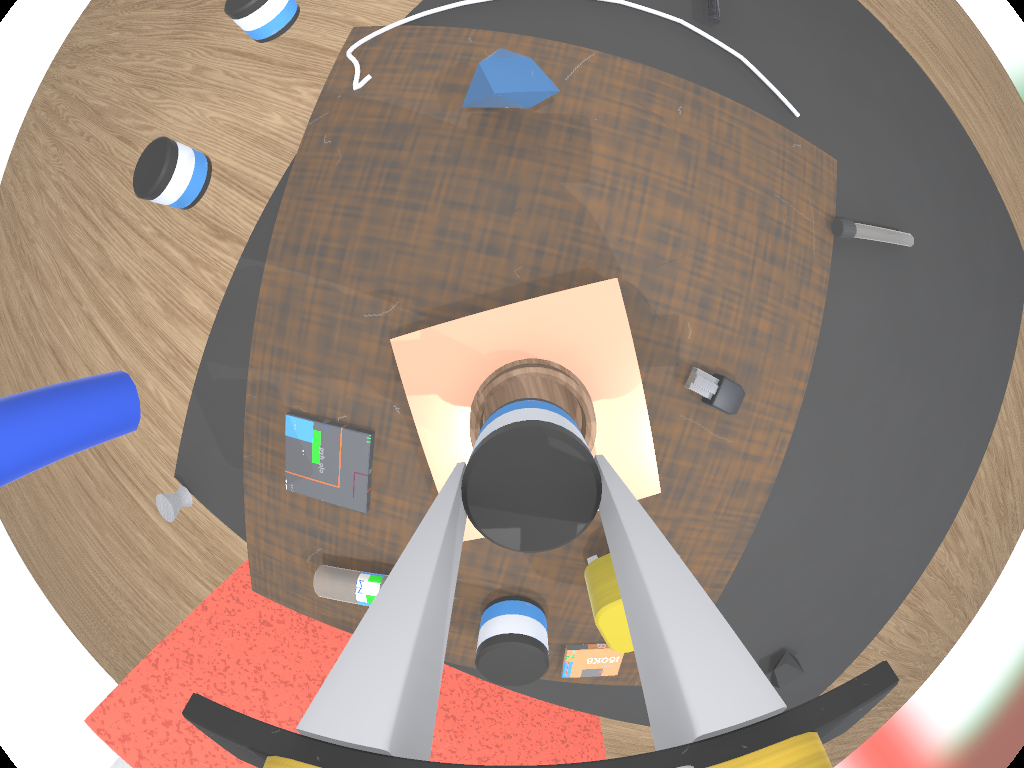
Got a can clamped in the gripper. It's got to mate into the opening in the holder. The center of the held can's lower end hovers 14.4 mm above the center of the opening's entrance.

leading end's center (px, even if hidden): (529,448)
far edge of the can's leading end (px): (533,490)
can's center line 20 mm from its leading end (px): (530,465)
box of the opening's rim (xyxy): [479, 377, 586, 480]
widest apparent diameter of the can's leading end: 94 px
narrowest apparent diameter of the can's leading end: 88 px
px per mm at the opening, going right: 2.3
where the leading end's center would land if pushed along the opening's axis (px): (529,437)
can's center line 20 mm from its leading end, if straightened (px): (530,465)
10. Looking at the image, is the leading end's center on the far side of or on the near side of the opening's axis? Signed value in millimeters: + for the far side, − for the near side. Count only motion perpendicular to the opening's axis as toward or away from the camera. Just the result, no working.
3
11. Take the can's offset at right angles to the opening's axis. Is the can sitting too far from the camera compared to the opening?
Yes
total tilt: 0°
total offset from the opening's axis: 4 mm
